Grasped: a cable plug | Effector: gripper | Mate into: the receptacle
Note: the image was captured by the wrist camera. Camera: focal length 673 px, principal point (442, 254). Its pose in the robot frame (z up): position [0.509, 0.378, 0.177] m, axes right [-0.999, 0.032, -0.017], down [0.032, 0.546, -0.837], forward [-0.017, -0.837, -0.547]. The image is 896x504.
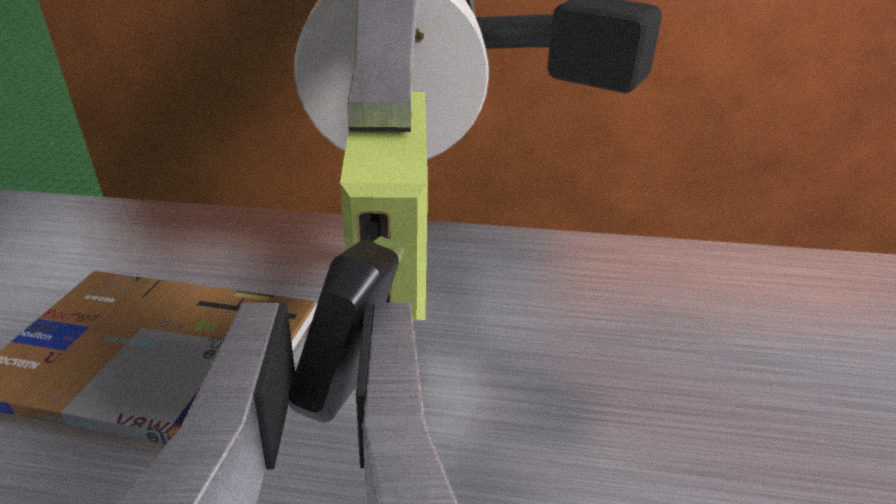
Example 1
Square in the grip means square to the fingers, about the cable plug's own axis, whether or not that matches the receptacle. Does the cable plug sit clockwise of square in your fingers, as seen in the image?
Yes

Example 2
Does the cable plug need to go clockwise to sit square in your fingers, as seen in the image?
No

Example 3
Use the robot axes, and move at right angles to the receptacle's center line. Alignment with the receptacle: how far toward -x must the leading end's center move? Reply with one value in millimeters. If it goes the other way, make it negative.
-0.7

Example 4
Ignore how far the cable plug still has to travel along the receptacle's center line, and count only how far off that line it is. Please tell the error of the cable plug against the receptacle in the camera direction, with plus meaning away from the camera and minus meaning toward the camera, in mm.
-6.8 mm

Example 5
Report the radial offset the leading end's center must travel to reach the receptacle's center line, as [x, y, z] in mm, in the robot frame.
[0.7, -0.6, -6.7]

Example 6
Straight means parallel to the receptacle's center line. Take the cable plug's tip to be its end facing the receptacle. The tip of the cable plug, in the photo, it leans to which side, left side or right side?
right

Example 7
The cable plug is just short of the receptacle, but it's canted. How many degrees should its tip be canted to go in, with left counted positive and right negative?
+14.0°

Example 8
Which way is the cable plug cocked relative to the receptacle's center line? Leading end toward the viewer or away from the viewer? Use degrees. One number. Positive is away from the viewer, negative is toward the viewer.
24.4

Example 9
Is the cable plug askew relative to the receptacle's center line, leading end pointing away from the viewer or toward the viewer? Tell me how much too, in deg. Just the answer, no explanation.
24.4° away

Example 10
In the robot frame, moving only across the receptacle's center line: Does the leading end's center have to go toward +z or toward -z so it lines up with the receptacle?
-z

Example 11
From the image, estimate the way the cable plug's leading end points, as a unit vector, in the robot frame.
[-0.19, -0.92, -0.35]

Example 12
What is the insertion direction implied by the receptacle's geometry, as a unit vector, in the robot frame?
[0.00, -1.00, 0.08]

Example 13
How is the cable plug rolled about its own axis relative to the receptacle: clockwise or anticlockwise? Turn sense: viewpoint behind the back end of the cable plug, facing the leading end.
Clockwise

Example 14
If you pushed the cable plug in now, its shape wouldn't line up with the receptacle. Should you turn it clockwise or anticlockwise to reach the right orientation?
Turn it anticlockwise.
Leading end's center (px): (371, 301)
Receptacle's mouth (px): (375, 262)
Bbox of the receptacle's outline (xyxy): [358, 213, 390, 306]
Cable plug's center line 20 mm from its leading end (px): (342, 331)
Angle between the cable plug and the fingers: 22.5°
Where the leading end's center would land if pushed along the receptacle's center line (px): (375, 239)
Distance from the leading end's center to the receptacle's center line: 6.8 mm
